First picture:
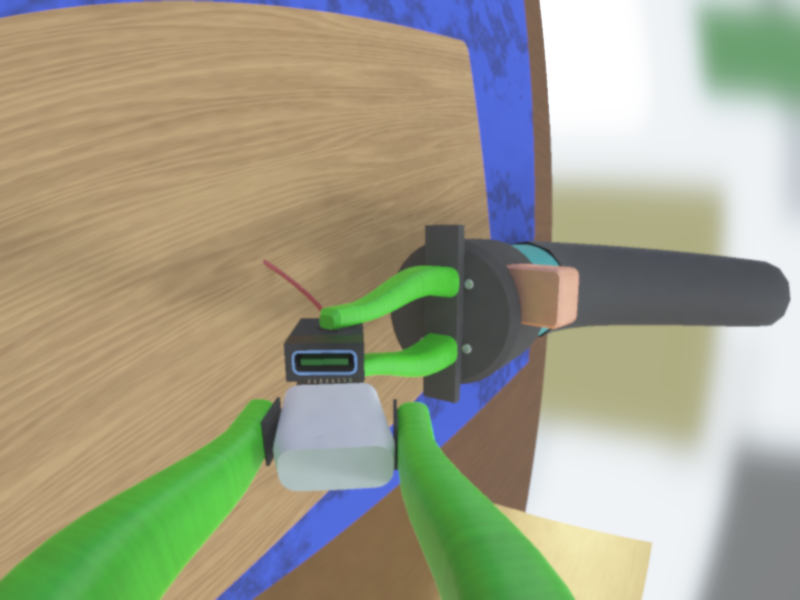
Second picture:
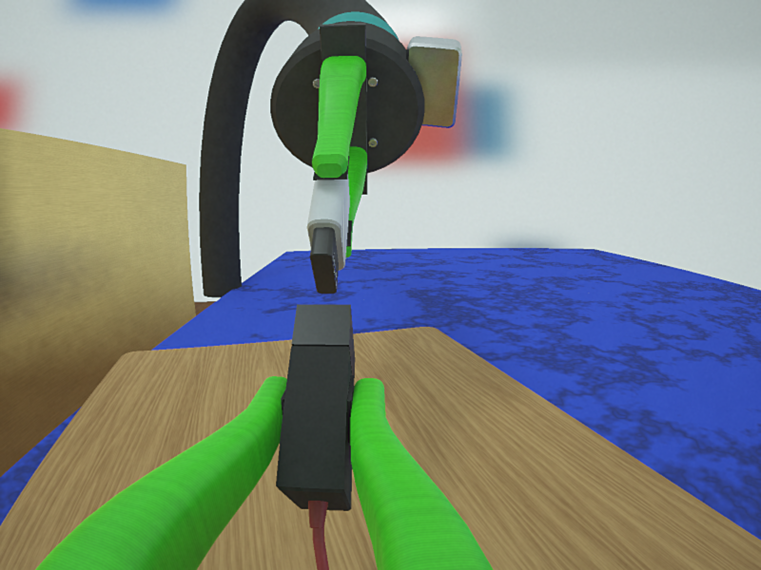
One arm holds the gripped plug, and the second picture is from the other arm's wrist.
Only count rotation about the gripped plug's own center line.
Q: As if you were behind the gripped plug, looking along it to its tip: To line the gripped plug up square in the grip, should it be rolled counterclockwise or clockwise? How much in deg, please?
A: 0°
